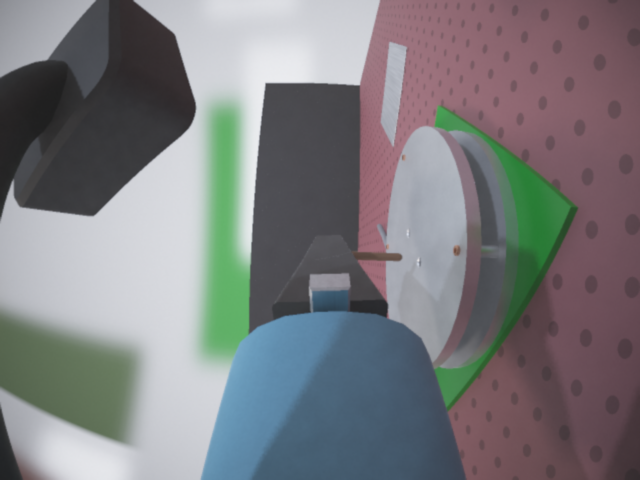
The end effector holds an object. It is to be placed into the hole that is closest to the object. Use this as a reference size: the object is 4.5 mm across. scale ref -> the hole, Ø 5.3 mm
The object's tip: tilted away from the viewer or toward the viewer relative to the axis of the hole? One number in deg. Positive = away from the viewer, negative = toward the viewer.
0
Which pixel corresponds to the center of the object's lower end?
(402, 257)
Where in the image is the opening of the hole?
(419, 262)
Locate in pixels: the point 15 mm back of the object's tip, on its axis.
(375, 256)
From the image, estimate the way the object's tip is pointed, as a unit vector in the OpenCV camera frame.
[1.00, 0.04, 0.01]
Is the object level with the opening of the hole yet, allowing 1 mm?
no
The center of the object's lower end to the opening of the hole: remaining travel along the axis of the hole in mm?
9.1 mm
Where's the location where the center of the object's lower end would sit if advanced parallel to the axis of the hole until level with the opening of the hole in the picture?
(418, 257)
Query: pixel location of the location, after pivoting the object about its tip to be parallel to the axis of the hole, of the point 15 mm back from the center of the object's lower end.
(375, 256)
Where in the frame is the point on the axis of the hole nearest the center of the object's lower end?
(403, 262)
